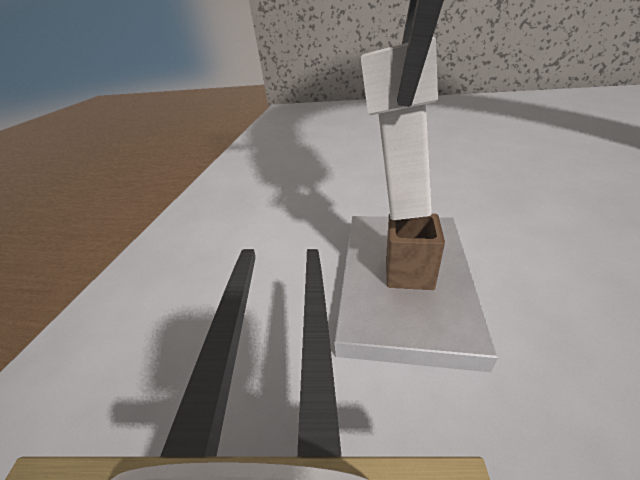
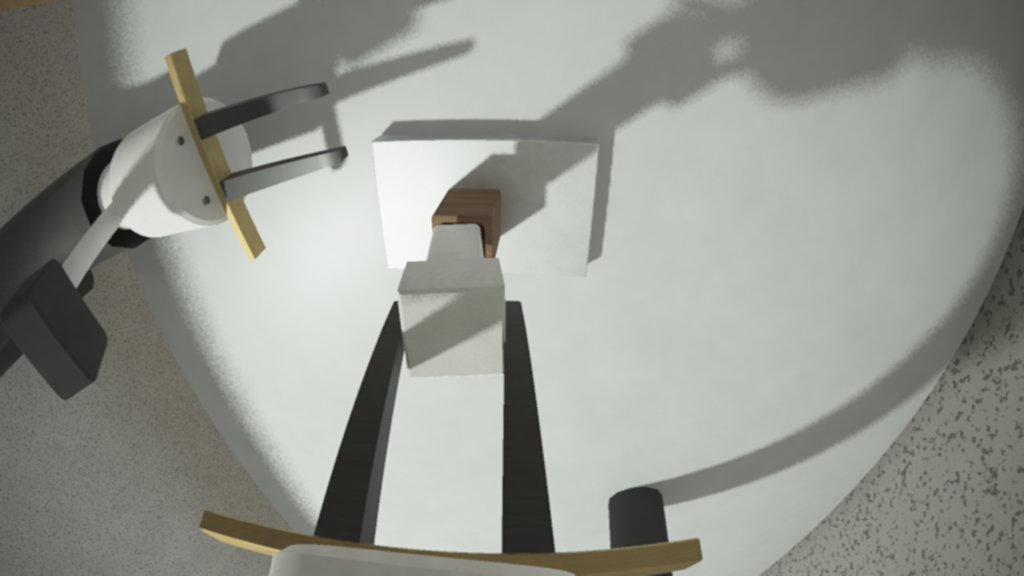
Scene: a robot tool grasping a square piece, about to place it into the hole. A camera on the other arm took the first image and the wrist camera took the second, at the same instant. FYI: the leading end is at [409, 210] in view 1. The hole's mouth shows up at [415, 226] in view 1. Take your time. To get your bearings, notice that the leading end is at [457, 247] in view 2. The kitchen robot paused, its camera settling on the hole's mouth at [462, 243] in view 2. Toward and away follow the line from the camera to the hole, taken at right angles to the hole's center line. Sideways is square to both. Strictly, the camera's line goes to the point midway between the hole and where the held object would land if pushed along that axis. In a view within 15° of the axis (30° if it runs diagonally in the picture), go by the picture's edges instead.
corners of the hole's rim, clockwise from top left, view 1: [394, 215], [432, 216], [437, 239], [396, 237]
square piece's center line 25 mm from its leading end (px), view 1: [405, 166]
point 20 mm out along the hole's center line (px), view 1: [418, 196]
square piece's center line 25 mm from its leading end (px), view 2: [456, 267]
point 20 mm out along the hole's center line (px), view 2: [454, 264]
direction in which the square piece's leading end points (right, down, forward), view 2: [-0.11, -0.41, 0.91]
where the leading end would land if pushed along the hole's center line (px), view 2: [461, 236]
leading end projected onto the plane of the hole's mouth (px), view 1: [407, 226]
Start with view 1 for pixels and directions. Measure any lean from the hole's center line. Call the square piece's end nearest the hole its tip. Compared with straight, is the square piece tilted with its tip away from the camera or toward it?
It's tilted with its tip toward the camera.
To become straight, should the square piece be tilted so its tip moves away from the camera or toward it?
It should be tilted so its tip moves away from the camera.
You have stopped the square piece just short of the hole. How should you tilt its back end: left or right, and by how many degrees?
Right, 10.0°
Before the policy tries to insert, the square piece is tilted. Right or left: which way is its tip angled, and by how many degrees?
Right, 10.0 degrees
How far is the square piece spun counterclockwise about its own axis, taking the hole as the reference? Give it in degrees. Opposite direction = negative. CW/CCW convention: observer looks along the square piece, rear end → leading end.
0.1
